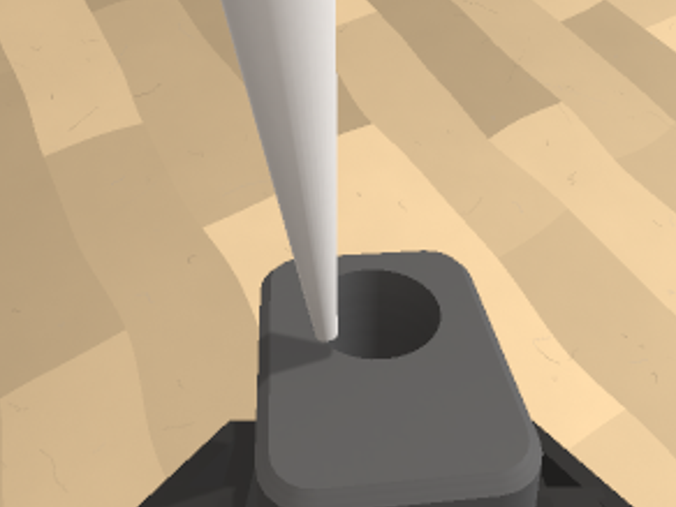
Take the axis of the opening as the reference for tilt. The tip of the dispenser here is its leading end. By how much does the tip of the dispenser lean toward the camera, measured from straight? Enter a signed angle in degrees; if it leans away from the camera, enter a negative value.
6°

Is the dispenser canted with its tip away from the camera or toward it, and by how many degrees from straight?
Tip toward the camera, 6°

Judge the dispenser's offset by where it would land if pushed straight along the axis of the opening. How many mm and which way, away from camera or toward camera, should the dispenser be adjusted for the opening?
5.7 mm away from the camera.

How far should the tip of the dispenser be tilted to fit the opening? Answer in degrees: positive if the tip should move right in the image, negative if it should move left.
-7°

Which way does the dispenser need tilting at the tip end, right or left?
Left

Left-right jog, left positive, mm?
-4.8 mm
